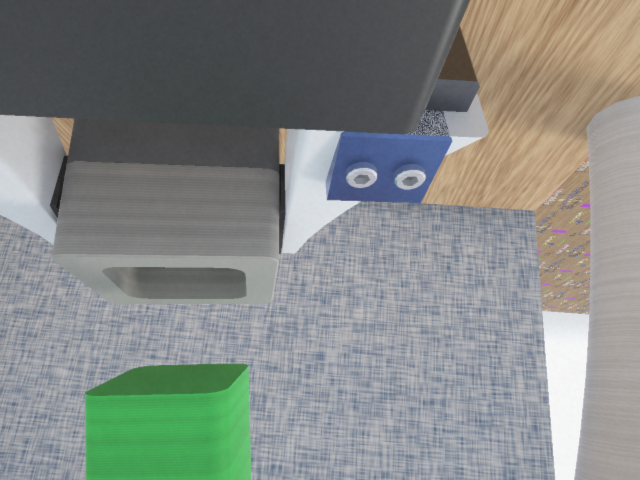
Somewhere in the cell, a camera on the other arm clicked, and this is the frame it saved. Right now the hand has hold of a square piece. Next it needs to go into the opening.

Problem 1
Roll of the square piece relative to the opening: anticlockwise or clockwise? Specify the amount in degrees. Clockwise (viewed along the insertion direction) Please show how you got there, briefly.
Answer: Across its tip, its midline runs from [111, 379] to [239, 375]
Matched to the opening, that would run from [106, 381] to [241, 373]
So it's rolled about 10° anticlockwise
=> 10° anticlockwise
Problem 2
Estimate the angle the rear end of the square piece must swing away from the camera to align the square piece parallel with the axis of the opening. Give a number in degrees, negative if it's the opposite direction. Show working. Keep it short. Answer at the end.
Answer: If it were straight, the square piece would be seen about 86° from end-on
It's seen about 102° from end-on
Its rear end leans 102 - 86 = 16° further from the camera, so its tip points nearer to the camera
=> -16
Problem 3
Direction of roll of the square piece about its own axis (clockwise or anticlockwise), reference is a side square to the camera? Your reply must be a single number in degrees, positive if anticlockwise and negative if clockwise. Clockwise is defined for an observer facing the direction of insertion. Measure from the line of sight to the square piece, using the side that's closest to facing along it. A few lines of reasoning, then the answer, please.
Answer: Across its tip, its midline runs from [111, 379] to [239, 375]
Square to the camera, that would run from [104, 384] to [240, 371]
So it's rolled about 19° anticlockwise
=> +19
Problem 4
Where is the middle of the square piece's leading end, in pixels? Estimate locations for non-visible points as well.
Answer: [175, 377]
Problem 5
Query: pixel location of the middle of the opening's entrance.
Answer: [181, 285]
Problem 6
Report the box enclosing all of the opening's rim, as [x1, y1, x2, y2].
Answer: [95, 266, 247, 298]
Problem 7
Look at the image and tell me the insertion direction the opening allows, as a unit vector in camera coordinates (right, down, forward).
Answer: [-0.03, -0.94, 0.33]
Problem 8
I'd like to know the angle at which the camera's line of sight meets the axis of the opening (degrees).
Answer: 76
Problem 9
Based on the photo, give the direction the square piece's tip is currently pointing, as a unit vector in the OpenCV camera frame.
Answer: [-0.03, -1.00, 0.06]
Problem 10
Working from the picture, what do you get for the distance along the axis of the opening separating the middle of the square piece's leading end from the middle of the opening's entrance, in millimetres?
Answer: 21.0
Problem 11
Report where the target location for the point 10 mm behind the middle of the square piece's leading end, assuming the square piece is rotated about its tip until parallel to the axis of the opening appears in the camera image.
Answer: [171, 425]
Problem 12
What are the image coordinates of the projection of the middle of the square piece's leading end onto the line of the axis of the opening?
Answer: [175, 377]
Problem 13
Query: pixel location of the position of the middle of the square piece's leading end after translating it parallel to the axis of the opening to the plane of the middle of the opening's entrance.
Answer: [181, 285]
